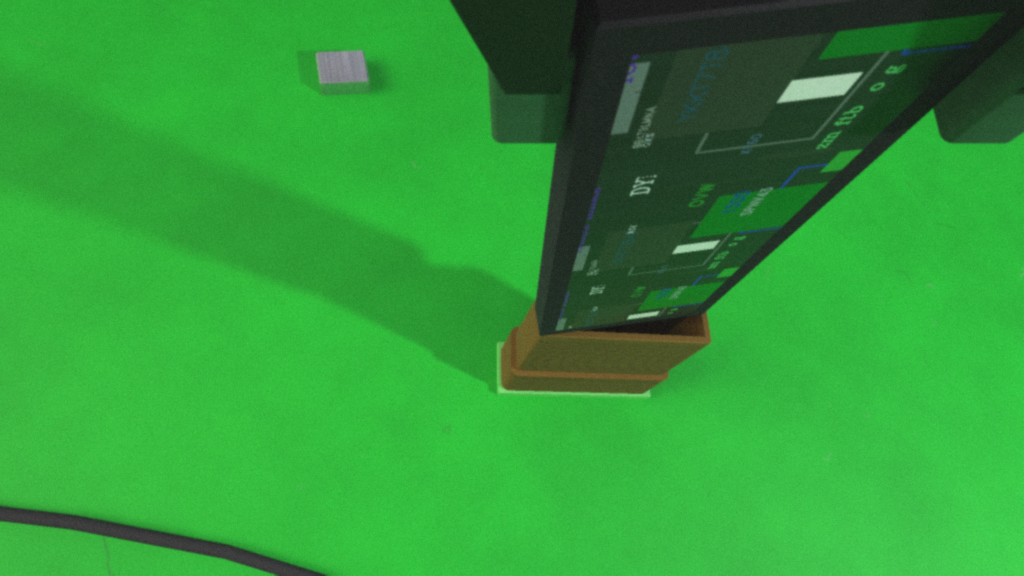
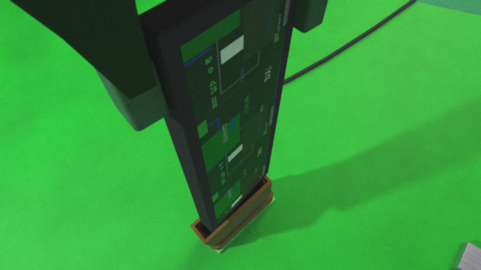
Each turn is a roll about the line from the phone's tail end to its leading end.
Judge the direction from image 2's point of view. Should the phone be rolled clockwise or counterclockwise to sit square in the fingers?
Clockwise
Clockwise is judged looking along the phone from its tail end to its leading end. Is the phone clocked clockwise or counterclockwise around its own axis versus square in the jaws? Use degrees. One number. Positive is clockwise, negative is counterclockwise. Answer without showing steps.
-8
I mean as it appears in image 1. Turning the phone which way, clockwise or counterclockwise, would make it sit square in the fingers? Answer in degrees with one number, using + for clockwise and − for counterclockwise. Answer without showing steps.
8
